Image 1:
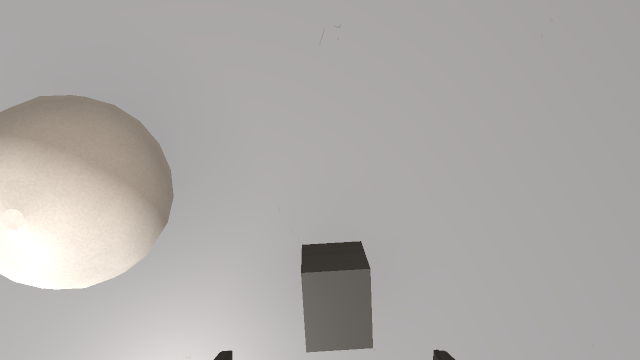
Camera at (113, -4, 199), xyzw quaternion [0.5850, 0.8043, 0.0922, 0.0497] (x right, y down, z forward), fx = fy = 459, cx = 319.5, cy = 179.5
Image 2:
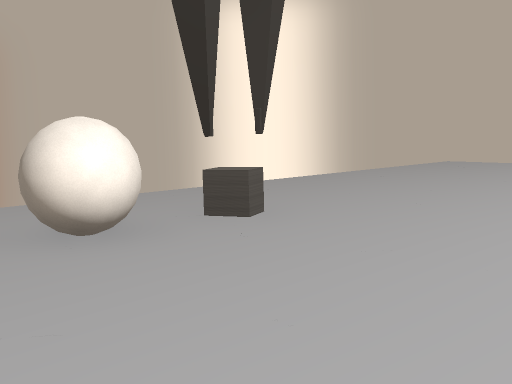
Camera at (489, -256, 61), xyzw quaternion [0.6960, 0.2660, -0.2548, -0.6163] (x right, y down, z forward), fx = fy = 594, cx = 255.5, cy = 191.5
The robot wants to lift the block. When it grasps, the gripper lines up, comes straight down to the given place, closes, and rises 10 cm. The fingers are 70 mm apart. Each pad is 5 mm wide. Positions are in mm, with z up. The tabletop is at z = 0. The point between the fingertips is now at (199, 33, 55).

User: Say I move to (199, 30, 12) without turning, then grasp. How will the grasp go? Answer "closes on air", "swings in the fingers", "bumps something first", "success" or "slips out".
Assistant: success

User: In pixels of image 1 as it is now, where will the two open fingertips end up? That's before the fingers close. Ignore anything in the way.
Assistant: (240, 297) and (398, 297)

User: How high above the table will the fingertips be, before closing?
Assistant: 12 mm

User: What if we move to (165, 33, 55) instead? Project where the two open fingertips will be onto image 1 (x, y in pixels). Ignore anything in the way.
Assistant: (260, 269) and (468, 269)

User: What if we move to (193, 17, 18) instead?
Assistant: (213, 283) and (379, 283)

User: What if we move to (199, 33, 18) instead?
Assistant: (245, 305) and (408, 305)
